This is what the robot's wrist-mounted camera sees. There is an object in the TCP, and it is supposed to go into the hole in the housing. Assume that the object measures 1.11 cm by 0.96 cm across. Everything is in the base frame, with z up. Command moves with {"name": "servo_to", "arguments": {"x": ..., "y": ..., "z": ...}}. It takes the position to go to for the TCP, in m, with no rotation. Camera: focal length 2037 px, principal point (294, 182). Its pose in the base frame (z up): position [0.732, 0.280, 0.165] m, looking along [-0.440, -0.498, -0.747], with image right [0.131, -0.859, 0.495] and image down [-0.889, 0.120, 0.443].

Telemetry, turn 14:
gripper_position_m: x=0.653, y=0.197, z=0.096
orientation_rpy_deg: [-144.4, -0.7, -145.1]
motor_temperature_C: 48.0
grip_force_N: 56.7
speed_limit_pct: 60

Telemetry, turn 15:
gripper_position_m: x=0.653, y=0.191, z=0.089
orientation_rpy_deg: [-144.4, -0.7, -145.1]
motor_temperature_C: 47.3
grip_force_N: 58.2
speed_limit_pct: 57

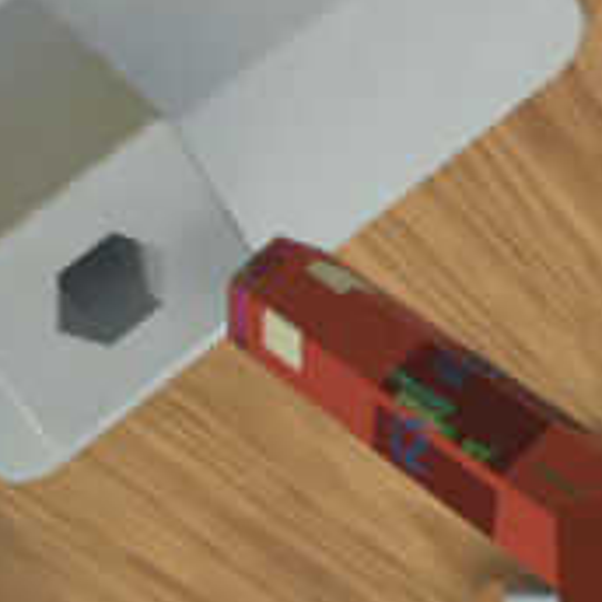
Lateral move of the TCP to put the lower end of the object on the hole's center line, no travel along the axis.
{"name": "servo_to", "arguments": {"x": 0.650, "y": 0.202, "z": 0.089}}
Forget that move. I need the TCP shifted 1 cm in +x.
{"name": "servo_to", "arguments": {"x": 0.663, "y": 0.191, "z": 0.089}}
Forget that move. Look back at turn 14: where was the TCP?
x=0.653, y=0.197, z=0.096
